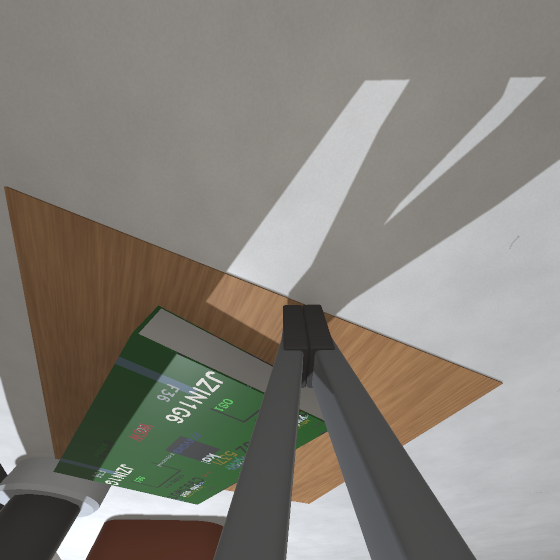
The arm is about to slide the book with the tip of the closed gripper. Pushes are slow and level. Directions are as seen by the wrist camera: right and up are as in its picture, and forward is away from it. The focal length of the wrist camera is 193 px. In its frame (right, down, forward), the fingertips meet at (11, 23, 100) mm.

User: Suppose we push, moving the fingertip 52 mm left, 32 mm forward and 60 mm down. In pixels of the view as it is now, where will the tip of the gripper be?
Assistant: (220, 399)

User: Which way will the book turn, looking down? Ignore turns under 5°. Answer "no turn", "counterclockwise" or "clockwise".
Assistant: no turn

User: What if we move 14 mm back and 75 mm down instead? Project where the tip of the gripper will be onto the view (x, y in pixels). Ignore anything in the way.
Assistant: (304, 498)
